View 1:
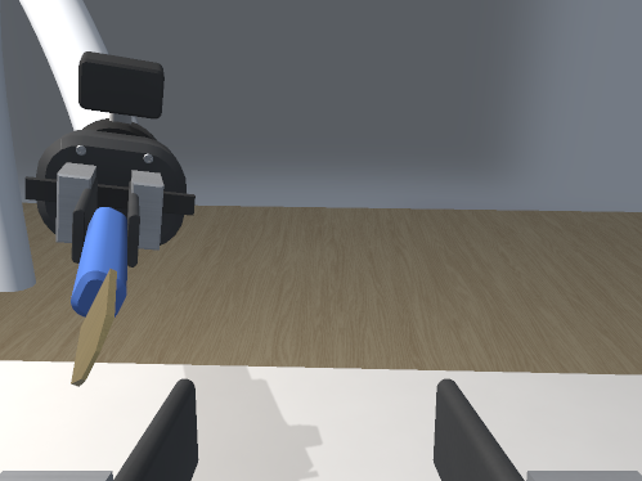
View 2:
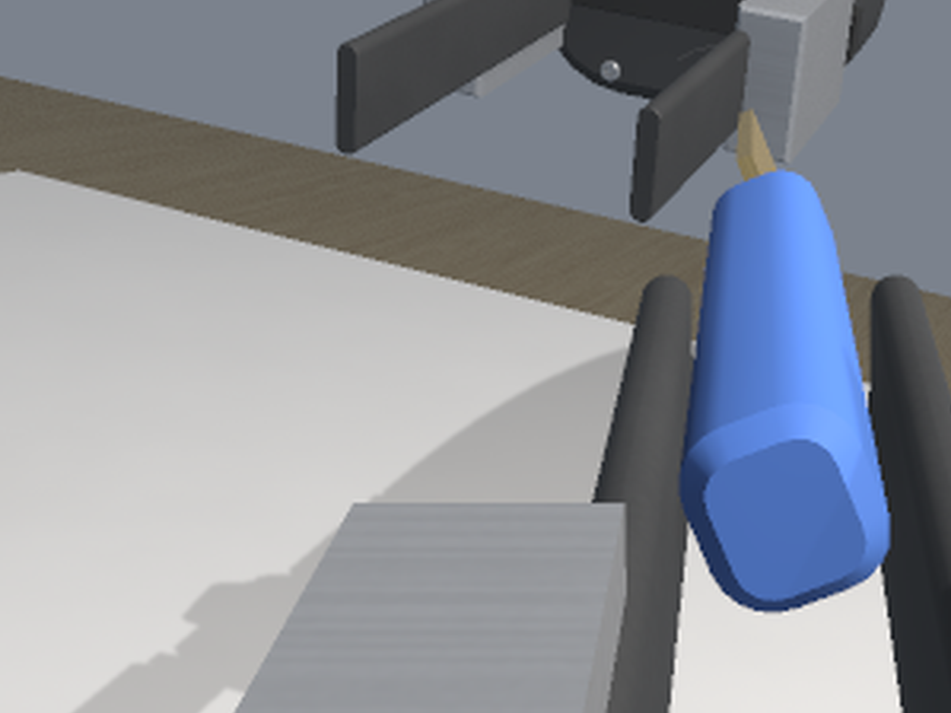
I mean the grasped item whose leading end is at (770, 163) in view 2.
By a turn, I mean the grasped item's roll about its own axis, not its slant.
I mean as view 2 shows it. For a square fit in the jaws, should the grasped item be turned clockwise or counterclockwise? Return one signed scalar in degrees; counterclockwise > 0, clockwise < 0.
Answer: -22
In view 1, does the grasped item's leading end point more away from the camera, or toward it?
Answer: Toward
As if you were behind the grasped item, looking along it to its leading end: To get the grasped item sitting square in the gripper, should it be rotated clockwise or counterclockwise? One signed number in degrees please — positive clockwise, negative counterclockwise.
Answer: 22
